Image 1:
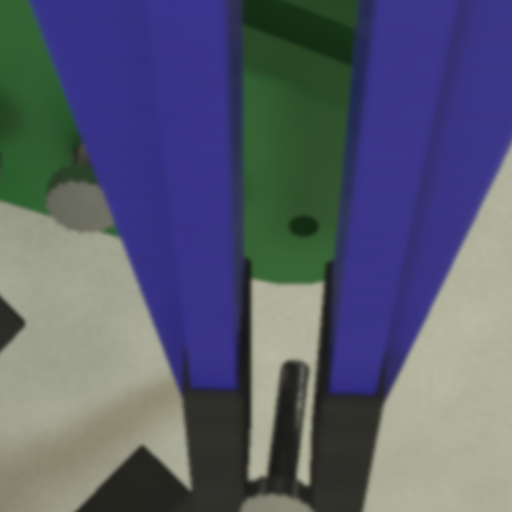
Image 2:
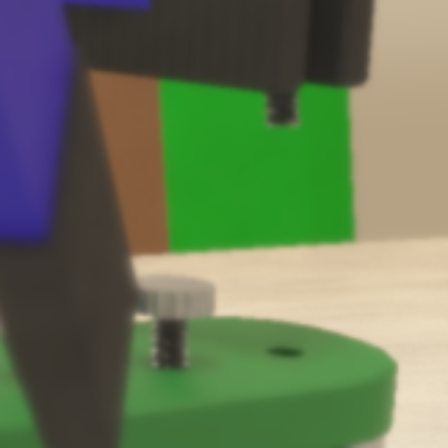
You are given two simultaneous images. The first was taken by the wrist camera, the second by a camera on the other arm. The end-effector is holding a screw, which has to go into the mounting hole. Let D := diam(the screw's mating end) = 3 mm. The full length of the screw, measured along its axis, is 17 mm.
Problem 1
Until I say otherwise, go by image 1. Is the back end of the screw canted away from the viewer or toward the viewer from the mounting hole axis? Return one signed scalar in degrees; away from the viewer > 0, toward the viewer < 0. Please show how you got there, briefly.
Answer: Tip at (295, 368)
10 mm back along its center line: (284, 451)
If it were straight, that would be at (291, 455)
The difference has a component of 4.0 px toward the viewer
At about 5.47 px/mm, that's 4.0 / 5.47 = 0.7 mm
Its back end leans asin(0.7 / 10) = 4° that way, so its tip points away from the viewer
So: -4
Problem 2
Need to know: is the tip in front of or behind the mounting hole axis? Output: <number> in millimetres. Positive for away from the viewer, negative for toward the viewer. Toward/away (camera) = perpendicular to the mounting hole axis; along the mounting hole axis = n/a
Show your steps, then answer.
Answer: Image 1: tip at (295, 368), mounting hole at (303, 226)
Image 2: tip at (282, 124), mounting hole at (285, 352)
Let g be the gap along the axis, d the offset away from image 1's camera, and s the offset to the right in image 1
s ≈ -0.3 mm
In image 1 it looks 13.3 mm out along the axis: 0.75 g + 0.66 d = 13.3
In image 2 it looks 18.5 mm out along the axis: 0.97 g - 0.11 d + 0.2 s = 18.5
Solving: g = 19.0 mm, d = -1.4 mm
So: -1.4
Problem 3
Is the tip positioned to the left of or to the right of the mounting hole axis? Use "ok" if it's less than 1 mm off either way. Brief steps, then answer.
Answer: Tip at (295, 368), mounting hole at (303, 226)
Gap along the axis ≈ 18.9 mm
Pushed straight in, it lands at (301, 217)
Its miss has a component of 2.6 px to the left
Scale that way ≈ 9.51 px/mm
Offset = 2.6 / 9.51 = 0.3 mm
So: ok
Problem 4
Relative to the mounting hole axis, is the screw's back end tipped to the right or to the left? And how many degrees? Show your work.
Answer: Tip at (295, 368)
10 mm back along its center line: (284, 451)
If it were straight, that would be at (291, 455)
The difference has a component of 7.1 px to the left
At about 10.56 px/mm, that's 7.1 / 10.56 = 0.7 mm
Its back end leans asin(0.7 / 10) = 4° that way, so its tip points to the right
So: Left, 4°
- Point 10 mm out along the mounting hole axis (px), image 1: (300, 303)
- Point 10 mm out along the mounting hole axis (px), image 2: (292, 235)
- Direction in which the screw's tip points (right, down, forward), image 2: [0.04, 0.93, 0.36]
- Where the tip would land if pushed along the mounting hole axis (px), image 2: (270, 350)
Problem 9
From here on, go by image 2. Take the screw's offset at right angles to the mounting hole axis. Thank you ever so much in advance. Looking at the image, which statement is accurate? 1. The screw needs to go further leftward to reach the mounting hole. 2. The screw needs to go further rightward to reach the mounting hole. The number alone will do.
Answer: 2
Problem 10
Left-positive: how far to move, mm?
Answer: -1.3 mm
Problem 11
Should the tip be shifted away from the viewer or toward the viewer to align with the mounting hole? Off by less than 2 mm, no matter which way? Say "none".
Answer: none
